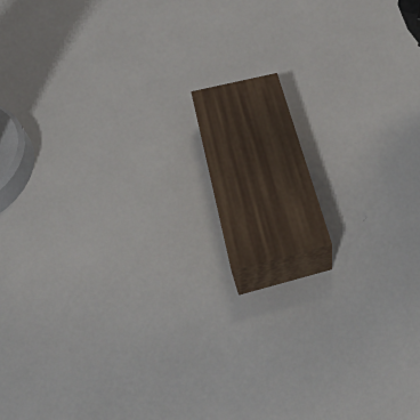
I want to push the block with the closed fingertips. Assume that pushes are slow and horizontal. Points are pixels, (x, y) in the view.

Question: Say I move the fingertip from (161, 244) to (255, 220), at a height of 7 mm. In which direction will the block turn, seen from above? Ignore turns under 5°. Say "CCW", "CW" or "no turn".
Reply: CCW
